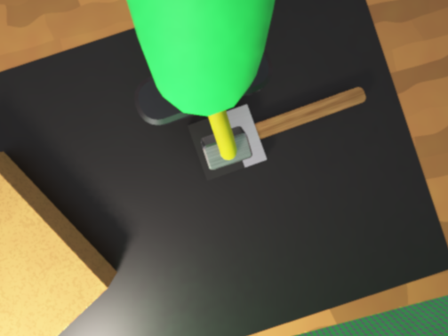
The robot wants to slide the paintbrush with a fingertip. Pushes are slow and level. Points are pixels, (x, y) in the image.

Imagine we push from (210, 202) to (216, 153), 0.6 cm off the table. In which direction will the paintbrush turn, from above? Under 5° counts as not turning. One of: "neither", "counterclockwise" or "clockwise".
clockwise
